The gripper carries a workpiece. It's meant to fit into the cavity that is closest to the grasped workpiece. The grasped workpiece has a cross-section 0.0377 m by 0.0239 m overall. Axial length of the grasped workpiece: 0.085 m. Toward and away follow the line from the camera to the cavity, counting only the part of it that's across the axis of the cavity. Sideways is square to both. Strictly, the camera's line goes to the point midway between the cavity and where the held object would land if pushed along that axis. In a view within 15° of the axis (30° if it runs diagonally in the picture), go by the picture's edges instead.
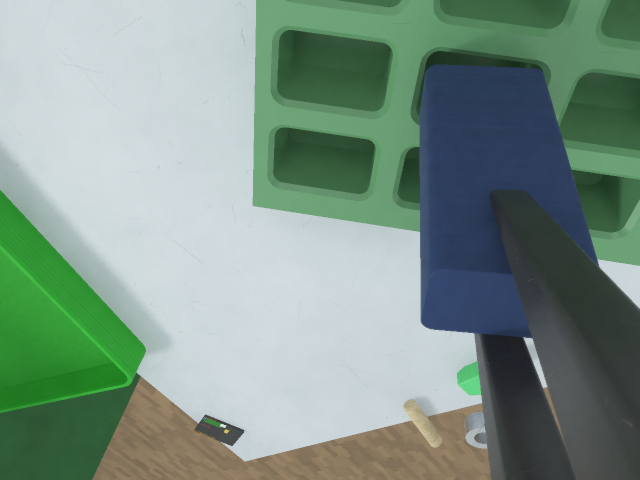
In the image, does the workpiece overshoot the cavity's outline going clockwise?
No.
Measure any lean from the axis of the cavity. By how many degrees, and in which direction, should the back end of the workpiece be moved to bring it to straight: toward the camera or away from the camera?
9°, toward the camera
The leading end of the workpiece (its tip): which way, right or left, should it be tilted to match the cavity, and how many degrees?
Left, 2°
